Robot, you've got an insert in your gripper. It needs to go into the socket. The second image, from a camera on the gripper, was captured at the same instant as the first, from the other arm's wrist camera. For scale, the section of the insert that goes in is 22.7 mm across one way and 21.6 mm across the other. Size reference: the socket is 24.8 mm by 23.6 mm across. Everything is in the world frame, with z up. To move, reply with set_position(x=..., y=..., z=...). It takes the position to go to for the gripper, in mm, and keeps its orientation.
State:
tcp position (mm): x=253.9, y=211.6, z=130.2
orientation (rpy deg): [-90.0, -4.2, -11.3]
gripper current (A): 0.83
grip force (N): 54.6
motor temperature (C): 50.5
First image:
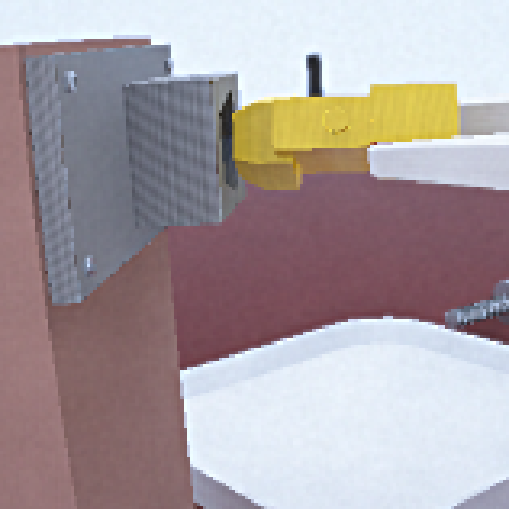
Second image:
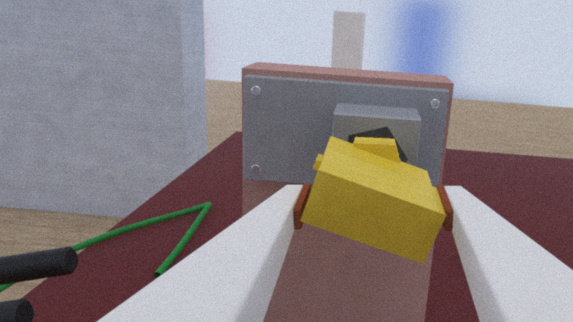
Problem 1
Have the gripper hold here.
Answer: set_position(x=253.9, y=211.6, z=130.2)
